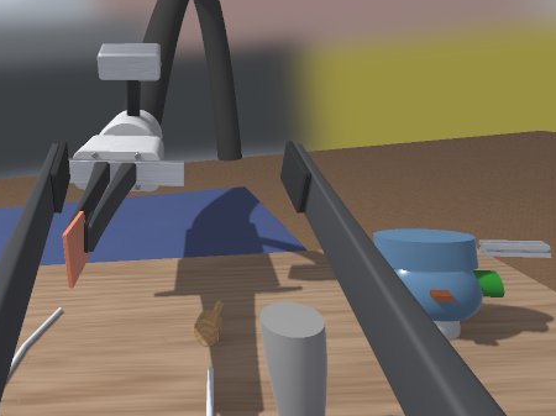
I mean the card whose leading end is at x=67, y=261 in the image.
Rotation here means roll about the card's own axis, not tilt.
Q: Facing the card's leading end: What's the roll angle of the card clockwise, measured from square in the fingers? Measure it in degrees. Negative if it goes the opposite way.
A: -7

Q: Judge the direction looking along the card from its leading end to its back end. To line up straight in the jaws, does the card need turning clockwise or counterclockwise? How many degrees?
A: 7 deg clockwise

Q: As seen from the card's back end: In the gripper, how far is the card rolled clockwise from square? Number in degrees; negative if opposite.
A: 7

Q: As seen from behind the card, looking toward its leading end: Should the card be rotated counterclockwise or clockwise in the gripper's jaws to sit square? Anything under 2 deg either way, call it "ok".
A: Counterclockwise
